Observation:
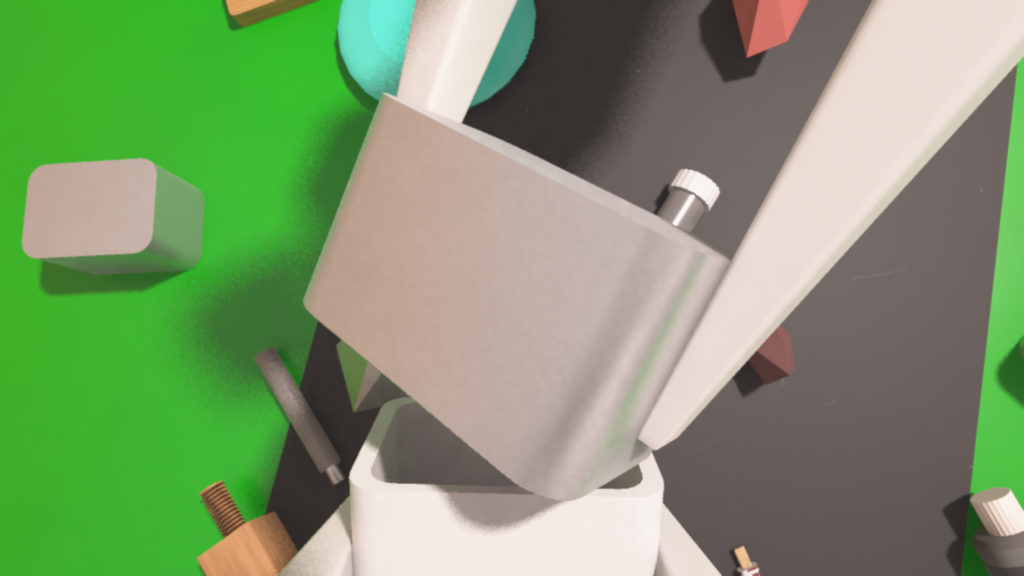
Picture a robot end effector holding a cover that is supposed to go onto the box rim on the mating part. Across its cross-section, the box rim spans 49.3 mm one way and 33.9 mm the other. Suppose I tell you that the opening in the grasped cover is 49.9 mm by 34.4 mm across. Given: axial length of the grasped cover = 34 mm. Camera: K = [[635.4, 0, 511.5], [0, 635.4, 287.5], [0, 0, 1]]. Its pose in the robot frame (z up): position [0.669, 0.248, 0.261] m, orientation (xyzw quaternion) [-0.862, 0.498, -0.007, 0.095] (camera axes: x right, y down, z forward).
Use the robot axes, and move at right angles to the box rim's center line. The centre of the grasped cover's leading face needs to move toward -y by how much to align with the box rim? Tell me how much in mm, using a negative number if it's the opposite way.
+3

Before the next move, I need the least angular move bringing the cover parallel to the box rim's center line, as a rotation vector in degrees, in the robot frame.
[-7, -6, 21]

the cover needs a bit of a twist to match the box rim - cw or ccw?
ccw

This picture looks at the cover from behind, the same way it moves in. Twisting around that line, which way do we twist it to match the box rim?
Counterclockwise.
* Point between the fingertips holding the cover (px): (499, 335)

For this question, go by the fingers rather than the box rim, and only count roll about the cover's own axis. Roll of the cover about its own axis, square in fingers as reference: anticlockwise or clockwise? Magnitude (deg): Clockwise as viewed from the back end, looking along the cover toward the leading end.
0°
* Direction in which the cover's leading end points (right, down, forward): [-0.41, 0.88, 0.23]
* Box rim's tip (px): (507, 439)

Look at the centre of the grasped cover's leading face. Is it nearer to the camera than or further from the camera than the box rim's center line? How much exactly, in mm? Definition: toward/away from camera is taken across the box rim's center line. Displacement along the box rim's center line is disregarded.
Nearer, 6 mm
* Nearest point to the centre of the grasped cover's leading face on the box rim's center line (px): (509, 362)
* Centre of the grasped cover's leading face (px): (479, 374)

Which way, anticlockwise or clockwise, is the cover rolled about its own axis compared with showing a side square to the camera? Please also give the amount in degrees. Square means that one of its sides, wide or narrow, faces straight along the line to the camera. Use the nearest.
Clockwise, 28°

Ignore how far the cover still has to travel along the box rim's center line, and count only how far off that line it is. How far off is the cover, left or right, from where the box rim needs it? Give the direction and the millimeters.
5 mm left

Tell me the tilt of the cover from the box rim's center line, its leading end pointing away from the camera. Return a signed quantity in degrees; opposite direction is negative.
+1

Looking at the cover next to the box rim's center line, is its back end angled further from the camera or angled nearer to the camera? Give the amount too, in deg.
Nearer, 1°
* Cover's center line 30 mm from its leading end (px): (559, 205)
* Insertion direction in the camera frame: [-0.02, 0.97, 0.25]
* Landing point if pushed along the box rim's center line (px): (478, 455)

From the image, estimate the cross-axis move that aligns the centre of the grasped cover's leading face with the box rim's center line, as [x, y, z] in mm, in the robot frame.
[4.2, -2.6, -5.7]
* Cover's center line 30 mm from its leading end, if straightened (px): (481, 187)
